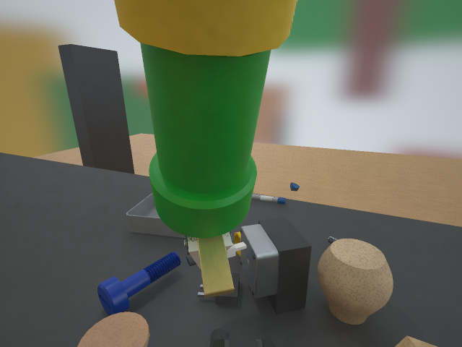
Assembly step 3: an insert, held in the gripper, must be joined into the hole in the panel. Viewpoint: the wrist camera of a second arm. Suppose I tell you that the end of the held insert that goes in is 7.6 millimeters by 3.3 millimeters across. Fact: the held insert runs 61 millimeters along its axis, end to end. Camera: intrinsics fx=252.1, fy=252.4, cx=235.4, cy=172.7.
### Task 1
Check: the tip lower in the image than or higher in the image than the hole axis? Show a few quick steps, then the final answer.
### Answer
Tip at (244, 245), hole at (247, 259)
Gap along the axis ≈ 3.2 mm
Pushed straight in, it lands at (247, 244)
Its miss has a component of 14.8 px toward the top of the picture
Scale that way ≈ 0.98 px/mm
Offset = 14.8 / 0.98 = 15.1 mm
Final answer: Higher

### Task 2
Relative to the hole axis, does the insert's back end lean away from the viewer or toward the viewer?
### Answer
Toward

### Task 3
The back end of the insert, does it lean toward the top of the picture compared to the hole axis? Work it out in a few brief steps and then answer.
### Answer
Tip at (244, 245)
50 mm back along its center line: (199, 258)
If it were straight, that would be at (197, 252)
The difference has a component of 6.2 px toward the bottom of the picture
At about 1.05 px/mm, that's 6.2 / 1.05 = 5.9 mm
Its back end leans asin(5.9 / 50) = 7° that way, so its tip points toward the top of the picture
Final answer: No
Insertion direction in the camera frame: [0.97, -0.08, 0.23]
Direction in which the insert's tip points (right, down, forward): [0.90, -0.14, 0.40]
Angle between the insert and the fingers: 85°
